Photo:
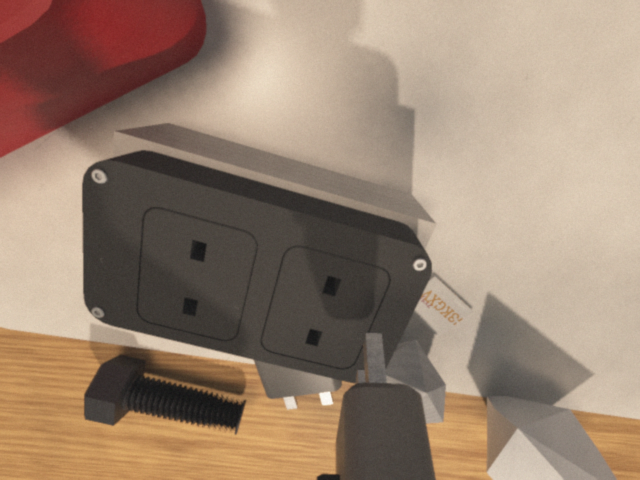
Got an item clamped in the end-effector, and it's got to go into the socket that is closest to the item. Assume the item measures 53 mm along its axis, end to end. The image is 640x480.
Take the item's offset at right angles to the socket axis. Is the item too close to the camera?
No.
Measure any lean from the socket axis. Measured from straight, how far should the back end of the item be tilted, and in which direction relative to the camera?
21.6°, toward the camera
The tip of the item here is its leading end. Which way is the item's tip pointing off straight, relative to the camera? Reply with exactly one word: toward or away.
toward
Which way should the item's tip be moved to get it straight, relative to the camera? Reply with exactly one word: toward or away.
away
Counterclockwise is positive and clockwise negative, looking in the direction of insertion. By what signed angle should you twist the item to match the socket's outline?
-14.6°
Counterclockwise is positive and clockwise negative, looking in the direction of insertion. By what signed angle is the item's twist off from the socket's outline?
+14.6°
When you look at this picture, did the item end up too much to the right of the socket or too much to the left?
right
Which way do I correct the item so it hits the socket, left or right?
left
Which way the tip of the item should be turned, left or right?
It should be turned to the left.
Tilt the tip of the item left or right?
Left
